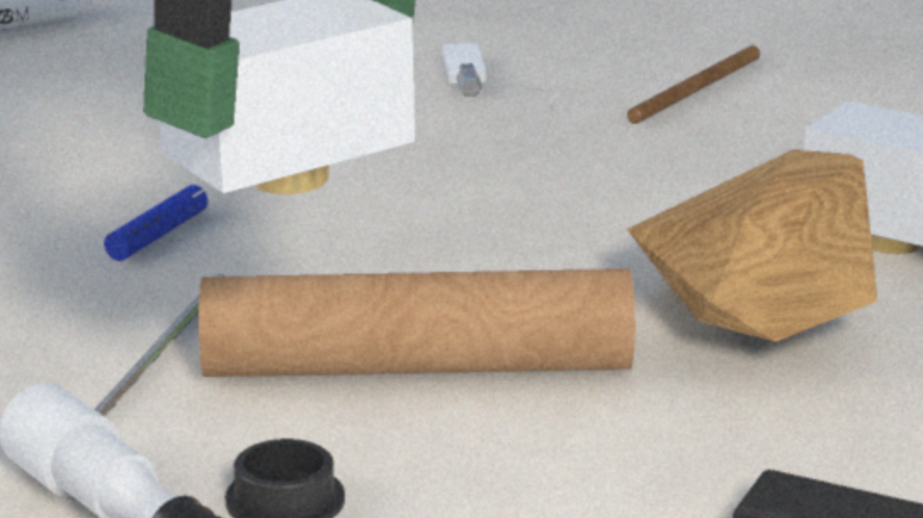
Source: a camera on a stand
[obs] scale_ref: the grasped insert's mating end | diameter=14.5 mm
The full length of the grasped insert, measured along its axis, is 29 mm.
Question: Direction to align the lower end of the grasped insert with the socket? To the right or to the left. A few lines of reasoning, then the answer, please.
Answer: Leading end at (289, 179), socket at (283, 461)
Gap along the axis ≈ 59.7 mm
Pushed straight in, it lands at (300, 467)
Its miss has a component of 17.1 px to the right
Scale that way ≈ 5.16 px/mm
Offset = 17.1 / 5.16 = 3.3 mm
=> left
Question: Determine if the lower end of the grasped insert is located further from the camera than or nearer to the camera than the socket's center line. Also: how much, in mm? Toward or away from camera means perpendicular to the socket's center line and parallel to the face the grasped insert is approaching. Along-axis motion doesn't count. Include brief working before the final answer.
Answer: Leading end at (289, 179), socket at (283, 461)
Gap along the axis ≈ 59.7 mm
Pushed straight in, it lands at (300, 467)
Its miss has a component of 6.5 px nearer to the camera
Scale that way ≈ 2.53 px/mm
Offset = 6.5 / 2.53 = 2.6 mm
=> 2.6 mm nearer
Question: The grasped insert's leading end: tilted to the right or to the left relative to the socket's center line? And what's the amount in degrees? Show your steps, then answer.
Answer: Leading end at (289, 179)
20 mm back along its center line: (284, 75)
If it were straight, that would be at (285, 74)
The difference has a component of 1.5 px to the left
At about 5.65 px/mm, that's 1.5 / 5.65 = 0.3 mm
Its back end leans asin(0.3 / 20) = 1° that way, so its leading end points to the right
=> 1 degree right
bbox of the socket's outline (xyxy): [243, 442, 323, 481]
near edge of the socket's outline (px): (284, 481)
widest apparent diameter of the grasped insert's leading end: 76 px
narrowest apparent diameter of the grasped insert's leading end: 29 px
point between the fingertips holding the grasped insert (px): (283, 78)
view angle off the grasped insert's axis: 67 degrees
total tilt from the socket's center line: 1 degree
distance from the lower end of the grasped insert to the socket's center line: 4.2 mm
